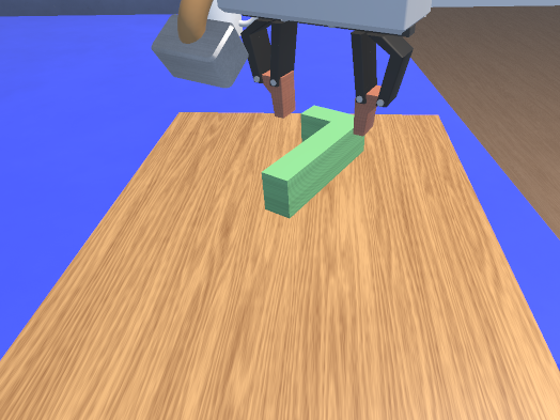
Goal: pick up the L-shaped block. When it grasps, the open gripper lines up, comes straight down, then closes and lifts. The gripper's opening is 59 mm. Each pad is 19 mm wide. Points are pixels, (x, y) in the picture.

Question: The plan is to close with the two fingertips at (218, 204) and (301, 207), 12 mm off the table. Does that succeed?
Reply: No.
